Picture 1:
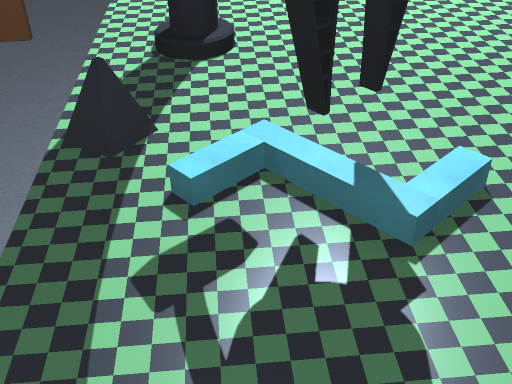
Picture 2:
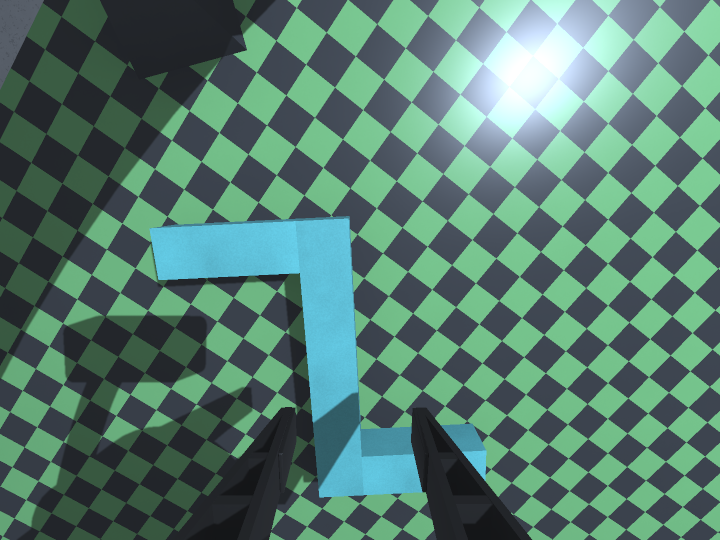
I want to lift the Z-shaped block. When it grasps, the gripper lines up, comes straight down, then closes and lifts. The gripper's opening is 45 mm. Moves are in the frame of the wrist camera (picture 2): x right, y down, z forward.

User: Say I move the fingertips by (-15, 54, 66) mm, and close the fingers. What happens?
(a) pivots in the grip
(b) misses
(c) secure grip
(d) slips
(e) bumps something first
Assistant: e
